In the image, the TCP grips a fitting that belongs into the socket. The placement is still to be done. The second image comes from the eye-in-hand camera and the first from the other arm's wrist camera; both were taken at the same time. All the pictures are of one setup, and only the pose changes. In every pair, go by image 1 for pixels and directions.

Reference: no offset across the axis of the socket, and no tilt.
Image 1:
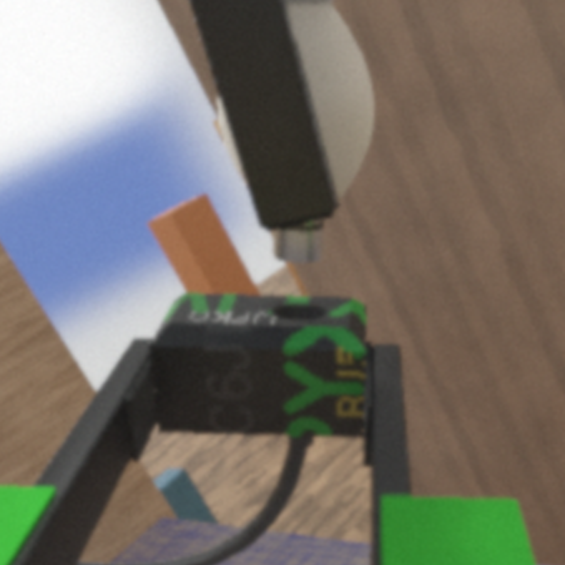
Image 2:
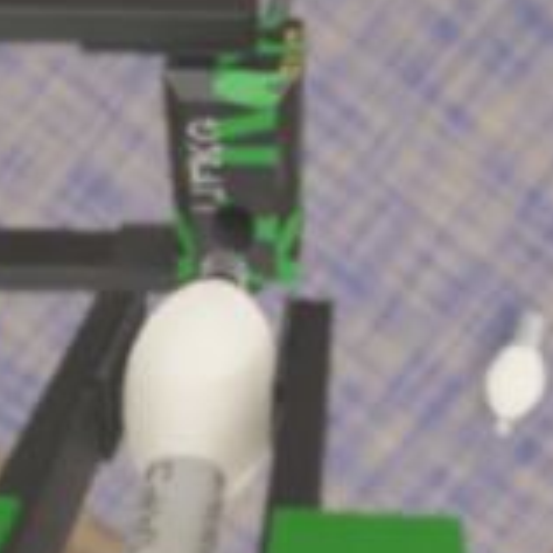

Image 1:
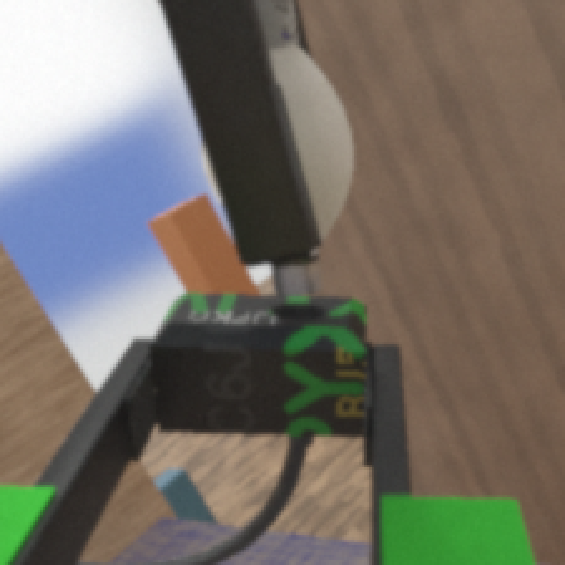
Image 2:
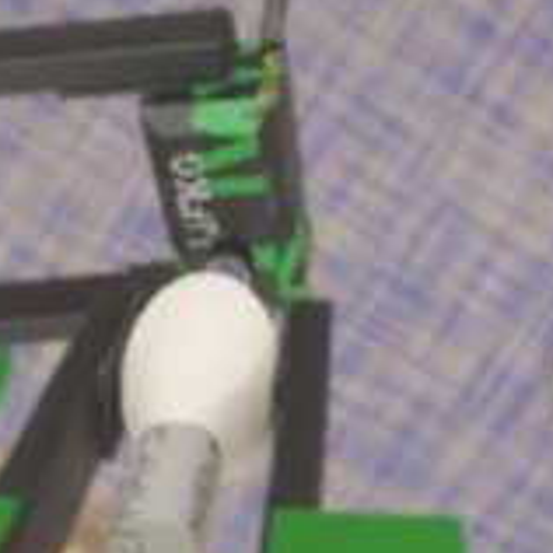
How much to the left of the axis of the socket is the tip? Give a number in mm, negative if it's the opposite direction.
0.0
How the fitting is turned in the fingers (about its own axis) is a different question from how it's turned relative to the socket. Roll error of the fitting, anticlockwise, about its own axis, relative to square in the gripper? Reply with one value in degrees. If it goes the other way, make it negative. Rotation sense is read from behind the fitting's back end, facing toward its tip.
3.4
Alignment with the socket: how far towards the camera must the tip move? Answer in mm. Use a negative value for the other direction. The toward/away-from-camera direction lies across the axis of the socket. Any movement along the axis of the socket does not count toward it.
0.0
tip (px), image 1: (299, 289)
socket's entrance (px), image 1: (299, 310)
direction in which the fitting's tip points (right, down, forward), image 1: [0.11, 0.88, 0.45]
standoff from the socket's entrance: 3.4 mm
